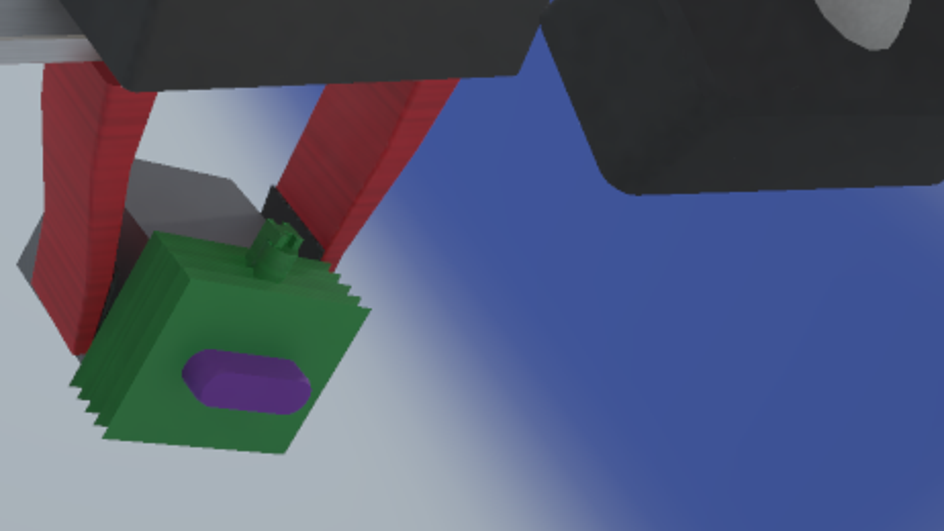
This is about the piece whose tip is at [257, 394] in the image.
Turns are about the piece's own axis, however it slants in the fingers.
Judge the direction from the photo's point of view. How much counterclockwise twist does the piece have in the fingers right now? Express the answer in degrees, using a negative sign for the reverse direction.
-15.4
